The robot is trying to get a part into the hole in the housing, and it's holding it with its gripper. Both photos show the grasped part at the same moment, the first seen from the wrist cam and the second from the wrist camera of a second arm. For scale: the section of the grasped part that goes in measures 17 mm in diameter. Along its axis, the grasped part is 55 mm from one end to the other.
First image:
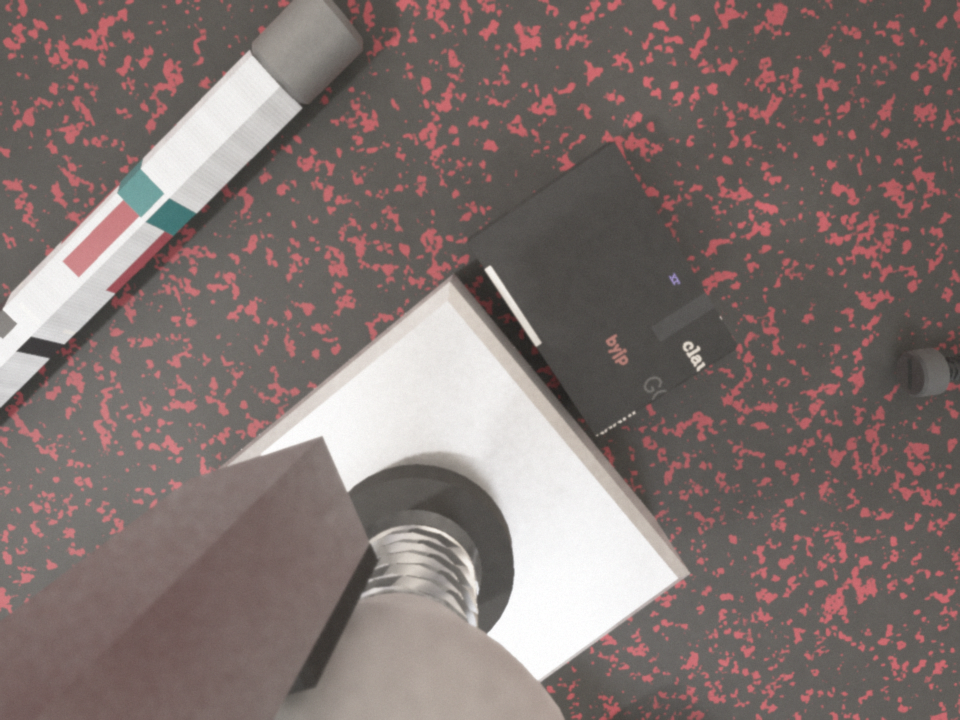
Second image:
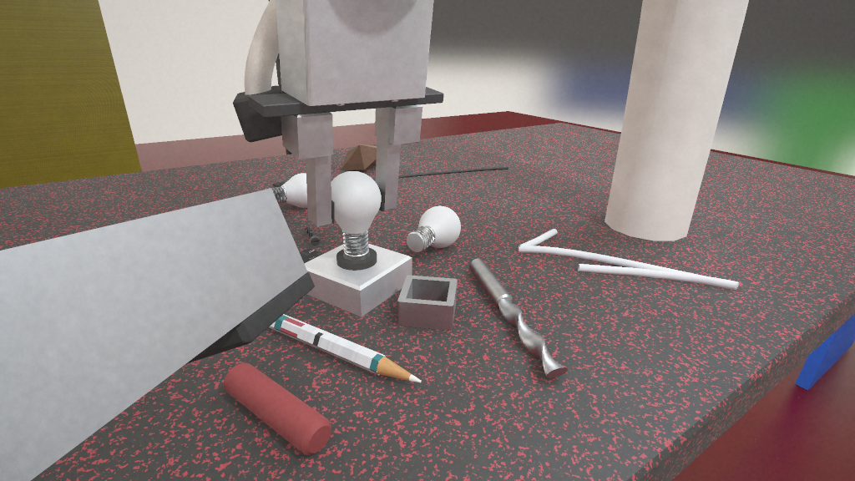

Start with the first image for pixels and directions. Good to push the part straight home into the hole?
Yes. It's lined up and straight, so guide it straight in.
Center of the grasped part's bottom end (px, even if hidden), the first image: [414, 579]
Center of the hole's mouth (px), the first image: [414, 572]
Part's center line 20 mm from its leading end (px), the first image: [395, 686]
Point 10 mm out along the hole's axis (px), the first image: [407, 616]
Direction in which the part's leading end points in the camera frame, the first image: [-0.01, -0.19, 0.98]
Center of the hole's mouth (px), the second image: [356, 254]
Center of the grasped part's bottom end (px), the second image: [356, 252]
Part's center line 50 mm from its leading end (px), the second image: [352, 180]
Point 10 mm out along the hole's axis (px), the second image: [355, 241]
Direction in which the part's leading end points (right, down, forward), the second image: [-0.02, 0.91, 0.42]
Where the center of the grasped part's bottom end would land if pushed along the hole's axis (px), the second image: [356, 254]
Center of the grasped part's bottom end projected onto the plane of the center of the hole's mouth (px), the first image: [415, 572]
